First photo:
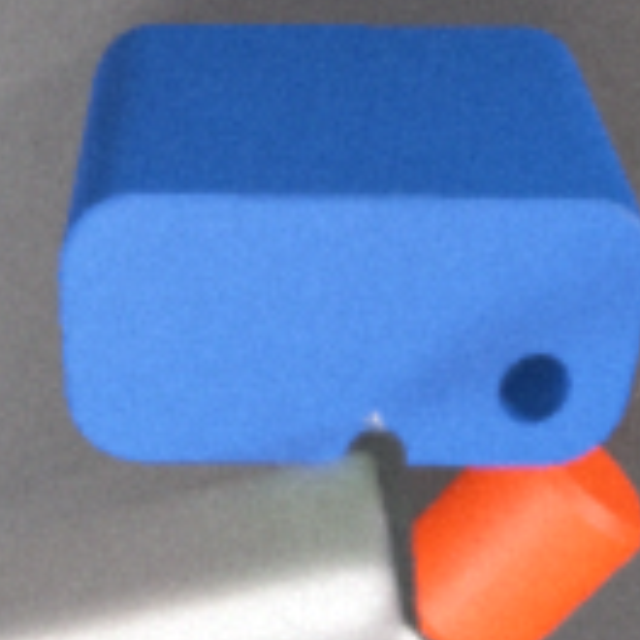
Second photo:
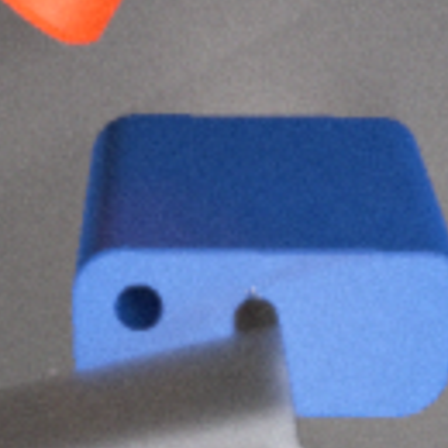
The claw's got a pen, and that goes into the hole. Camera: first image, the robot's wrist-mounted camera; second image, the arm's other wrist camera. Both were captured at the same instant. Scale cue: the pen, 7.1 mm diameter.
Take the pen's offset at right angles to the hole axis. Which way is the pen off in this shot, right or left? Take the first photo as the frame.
It's off to the left.

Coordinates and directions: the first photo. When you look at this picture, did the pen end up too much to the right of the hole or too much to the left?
left
